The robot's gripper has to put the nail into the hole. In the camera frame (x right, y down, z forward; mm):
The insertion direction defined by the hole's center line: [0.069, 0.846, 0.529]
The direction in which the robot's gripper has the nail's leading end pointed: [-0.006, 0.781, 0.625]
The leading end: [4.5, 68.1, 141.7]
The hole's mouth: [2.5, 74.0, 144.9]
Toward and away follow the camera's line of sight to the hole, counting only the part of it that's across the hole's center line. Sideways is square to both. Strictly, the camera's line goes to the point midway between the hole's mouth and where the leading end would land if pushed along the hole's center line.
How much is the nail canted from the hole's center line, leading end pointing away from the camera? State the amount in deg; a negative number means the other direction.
+7
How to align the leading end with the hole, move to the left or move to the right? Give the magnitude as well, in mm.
left, 2 mm
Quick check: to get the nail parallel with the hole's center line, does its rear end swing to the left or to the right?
left
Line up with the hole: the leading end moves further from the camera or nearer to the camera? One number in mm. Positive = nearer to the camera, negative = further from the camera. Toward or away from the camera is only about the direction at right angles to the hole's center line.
0
